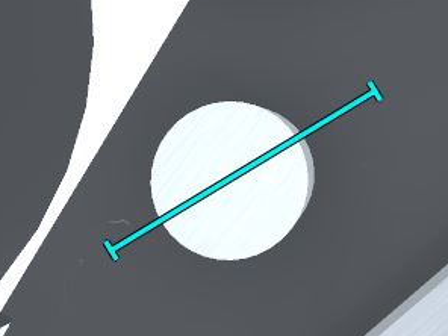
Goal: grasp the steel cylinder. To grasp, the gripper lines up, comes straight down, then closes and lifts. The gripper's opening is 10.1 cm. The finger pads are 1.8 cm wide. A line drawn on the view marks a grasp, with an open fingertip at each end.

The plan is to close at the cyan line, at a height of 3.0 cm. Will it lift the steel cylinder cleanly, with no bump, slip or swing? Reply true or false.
true
